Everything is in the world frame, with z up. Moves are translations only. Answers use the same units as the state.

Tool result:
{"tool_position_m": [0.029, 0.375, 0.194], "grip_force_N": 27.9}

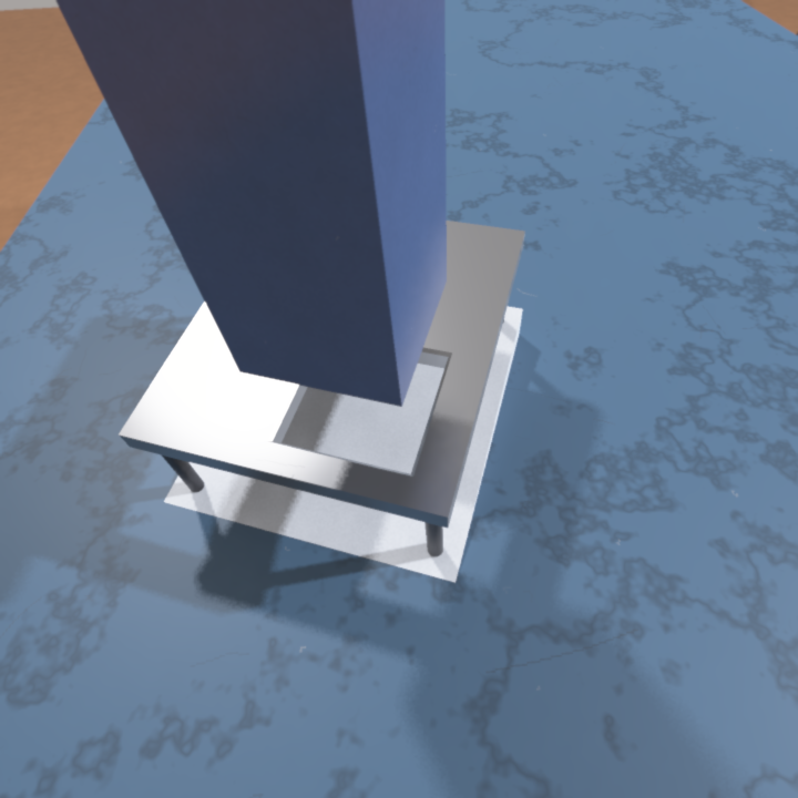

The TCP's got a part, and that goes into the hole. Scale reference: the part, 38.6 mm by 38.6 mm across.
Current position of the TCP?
[0.029, 0.375, 0.194]
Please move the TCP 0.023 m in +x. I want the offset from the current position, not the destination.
[0.023, 0.000, 0.000]
